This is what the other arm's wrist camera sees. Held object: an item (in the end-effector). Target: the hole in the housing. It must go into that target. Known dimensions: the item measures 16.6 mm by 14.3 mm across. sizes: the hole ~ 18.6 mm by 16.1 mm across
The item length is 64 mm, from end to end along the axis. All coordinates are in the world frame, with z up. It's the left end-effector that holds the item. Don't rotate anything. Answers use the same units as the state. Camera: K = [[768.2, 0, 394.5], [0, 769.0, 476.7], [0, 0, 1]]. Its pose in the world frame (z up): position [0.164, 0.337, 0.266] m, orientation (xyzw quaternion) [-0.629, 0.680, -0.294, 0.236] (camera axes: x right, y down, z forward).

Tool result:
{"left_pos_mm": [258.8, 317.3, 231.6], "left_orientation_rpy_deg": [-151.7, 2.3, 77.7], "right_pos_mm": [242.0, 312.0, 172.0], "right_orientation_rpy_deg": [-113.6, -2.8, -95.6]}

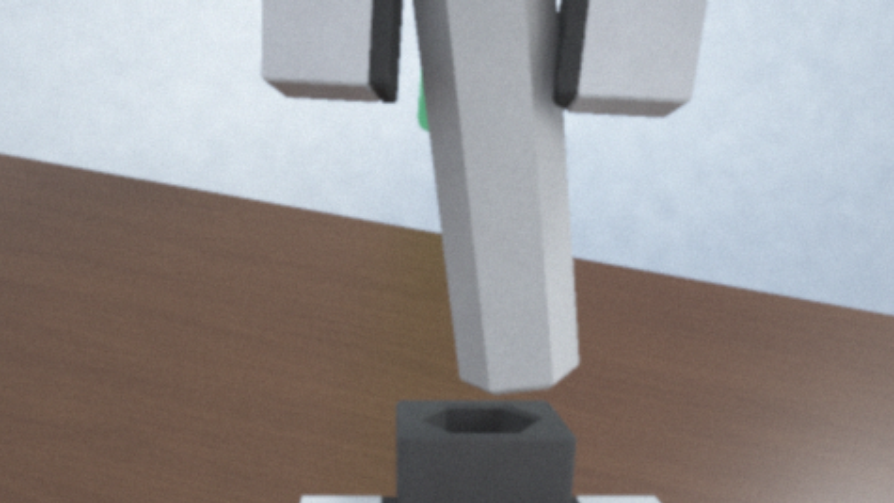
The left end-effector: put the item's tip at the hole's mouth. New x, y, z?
[264.1, 320.5, 219.5]
